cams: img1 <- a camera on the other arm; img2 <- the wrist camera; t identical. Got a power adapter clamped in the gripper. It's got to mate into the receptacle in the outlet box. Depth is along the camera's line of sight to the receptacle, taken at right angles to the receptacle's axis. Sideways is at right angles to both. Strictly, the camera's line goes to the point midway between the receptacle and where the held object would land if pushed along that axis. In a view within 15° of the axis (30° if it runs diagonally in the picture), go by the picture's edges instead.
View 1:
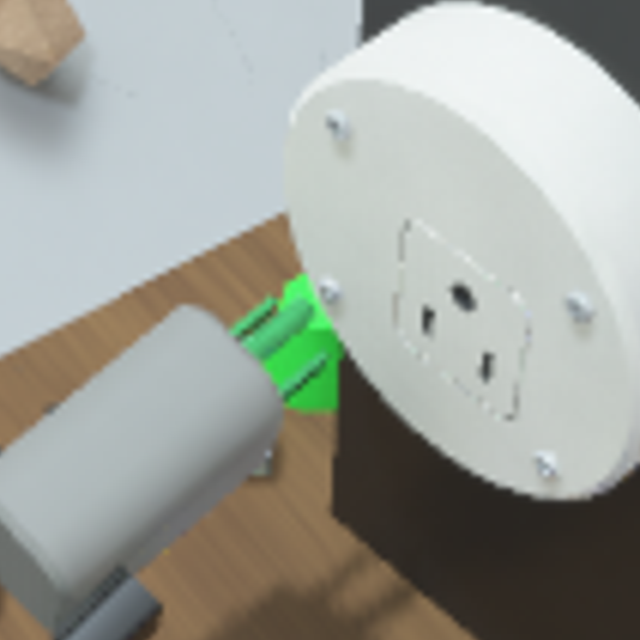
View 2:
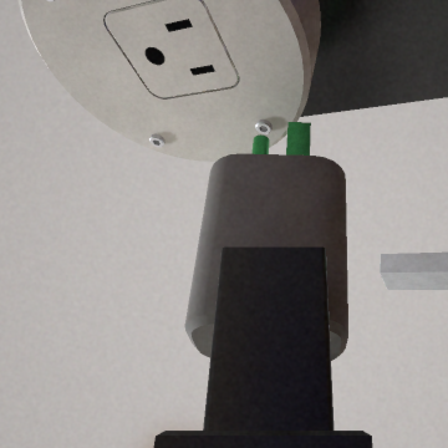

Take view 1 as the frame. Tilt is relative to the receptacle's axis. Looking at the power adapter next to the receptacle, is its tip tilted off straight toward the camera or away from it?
Its tip is tilted off toward the camera.
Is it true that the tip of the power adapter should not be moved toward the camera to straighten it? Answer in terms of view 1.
Yes
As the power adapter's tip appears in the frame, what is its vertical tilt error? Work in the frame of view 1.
Tip tilted up
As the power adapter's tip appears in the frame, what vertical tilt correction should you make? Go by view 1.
Tip tilted down
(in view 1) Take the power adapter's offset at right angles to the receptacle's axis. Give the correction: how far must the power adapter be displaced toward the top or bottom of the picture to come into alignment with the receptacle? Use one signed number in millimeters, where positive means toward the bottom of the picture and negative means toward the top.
+15 mm
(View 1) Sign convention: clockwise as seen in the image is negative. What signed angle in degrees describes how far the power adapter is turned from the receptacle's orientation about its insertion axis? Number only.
-17
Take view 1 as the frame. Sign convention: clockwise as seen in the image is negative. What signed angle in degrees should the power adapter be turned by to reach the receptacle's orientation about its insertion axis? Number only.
17
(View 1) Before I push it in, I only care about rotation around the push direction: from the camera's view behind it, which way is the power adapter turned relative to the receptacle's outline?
Clockwise
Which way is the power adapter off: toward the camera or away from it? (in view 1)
Away from the camera, 32 mm.
